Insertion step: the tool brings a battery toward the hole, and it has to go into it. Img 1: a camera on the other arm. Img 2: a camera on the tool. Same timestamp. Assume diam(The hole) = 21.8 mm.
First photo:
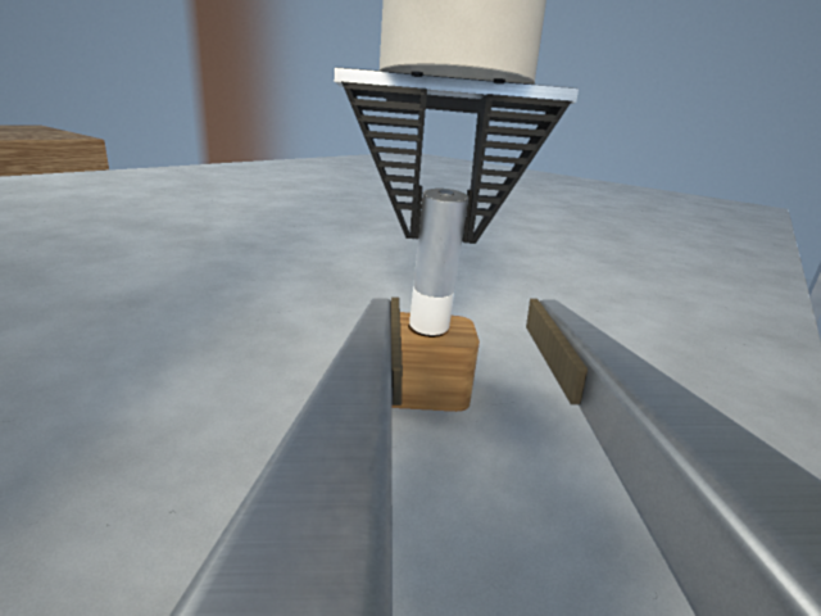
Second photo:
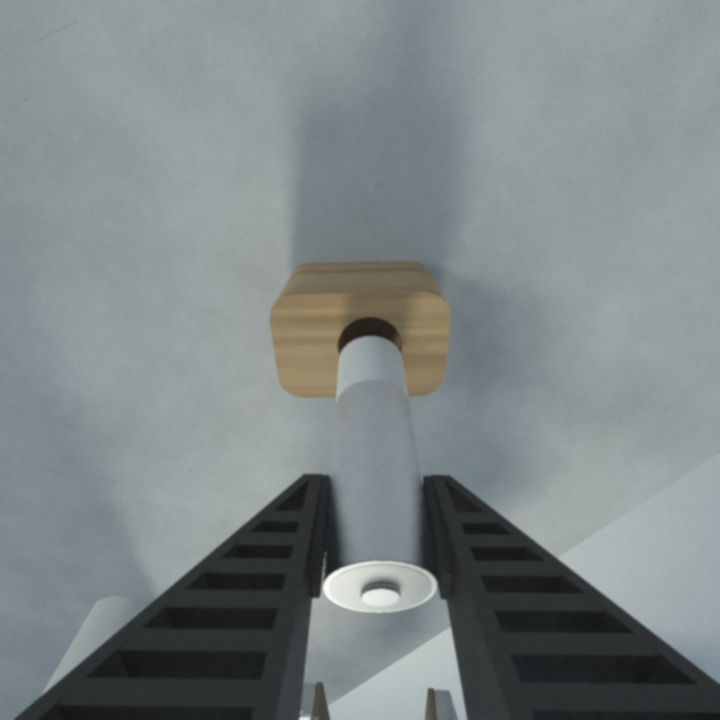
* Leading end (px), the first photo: (429, 324)
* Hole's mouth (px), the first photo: (428, 328)
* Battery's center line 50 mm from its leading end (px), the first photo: (440, 235)
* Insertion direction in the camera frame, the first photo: [-0.08, 0.91, 0.40]
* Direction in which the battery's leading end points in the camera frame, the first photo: [-0.09, 0.86, 0.51]
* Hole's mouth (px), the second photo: (369, 347)
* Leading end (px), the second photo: (370, 362)
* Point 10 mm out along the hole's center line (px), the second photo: (370, 361)
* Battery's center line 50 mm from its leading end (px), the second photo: (376, 494)
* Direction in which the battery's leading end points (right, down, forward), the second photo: [0.00, -0.59, 0.81]
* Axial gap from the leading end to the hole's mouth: 4 mm
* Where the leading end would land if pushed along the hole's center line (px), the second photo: (370, 356)
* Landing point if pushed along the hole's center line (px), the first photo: (428, 331)
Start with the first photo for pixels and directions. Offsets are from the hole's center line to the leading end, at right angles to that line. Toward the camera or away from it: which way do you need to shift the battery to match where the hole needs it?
Away
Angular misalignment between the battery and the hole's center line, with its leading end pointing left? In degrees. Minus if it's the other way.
1
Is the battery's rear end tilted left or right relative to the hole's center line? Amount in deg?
Right, 1°
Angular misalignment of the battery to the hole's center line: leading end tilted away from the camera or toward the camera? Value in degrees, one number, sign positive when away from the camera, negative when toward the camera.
7
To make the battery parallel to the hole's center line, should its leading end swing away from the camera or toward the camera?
Toward
